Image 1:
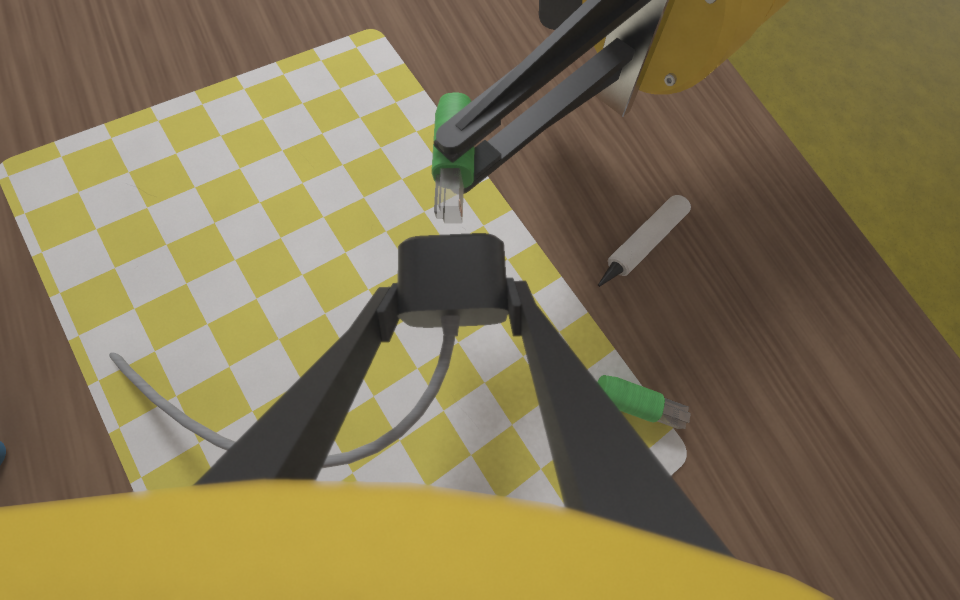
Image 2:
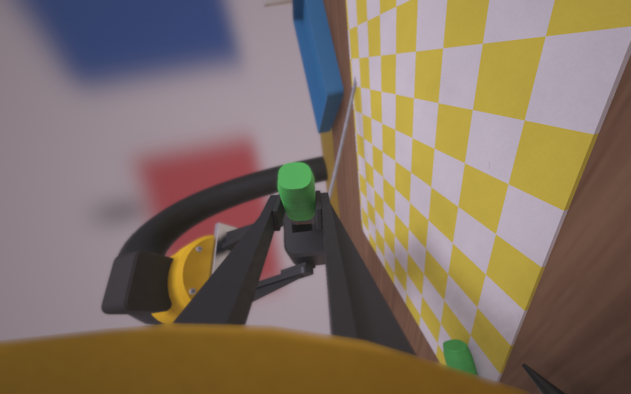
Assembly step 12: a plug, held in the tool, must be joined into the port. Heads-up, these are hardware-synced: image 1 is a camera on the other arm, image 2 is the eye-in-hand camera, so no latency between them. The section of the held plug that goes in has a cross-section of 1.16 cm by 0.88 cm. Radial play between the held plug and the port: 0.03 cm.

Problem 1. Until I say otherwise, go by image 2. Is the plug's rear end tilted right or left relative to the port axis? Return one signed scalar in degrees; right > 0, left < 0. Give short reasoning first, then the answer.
Leading end at (303, 218)
30 mm back along its center line: (298, 194)
If it were straight, that would be at (294, 190)
The difference has a component of 3.0 px right
At about 2.22 px/mm, that's 3.0 / 2.22 = 1.4 mm
Its rear end leans asin(1.4 / 30) = 3° that way, so its leading end points left
Answer: +3
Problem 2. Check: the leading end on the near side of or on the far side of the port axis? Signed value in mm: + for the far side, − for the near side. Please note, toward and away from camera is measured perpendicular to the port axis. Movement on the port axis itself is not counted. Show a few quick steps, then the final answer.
Image 2: leading end at (303, 218), port at (301, 226)
Image 1: leading end at (451, 215), port at (448, 246)
Let g be the gap along the axis, d the offset away from image 2's camera, and s the offset to the right in image 2
s ≈ 2.1 mm
In image 2 it looks 3.7 mm out along the axis: 0.42 g + 0.91 d - 0.02 s = 3.7
In image 1 it looks 10.5 mm out along the axis: 0.93 g + 0.06 d - 0.36 s = 10.5
Solving: g = 12.2 mm, d = -1.5 mm
Answer: -1.5
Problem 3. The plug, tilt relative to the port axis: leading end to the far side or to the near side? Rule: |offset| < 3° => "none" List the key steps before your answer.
If it were straight, the plug would be seen about 26° from end-on
It's seen about 22° from end-on
Its rear end leans 26 - 22 = 4° to the near side, so its leading end points to the far side
Answer: far side
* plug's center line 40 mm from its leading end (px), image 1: (455, 119)
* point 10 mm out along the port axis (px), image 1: (447, 218)
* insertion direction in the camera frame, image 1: [0.04, 0.97, -0.23]
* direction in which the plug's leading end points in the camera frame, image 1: [-0.02, 0.96, -0.29]
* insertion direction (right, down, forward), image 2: [0.09, 0.50, 0.86]
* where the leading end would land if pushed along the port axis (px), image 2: (305, 227)
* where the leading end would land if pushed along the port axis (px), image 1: (451, 248)
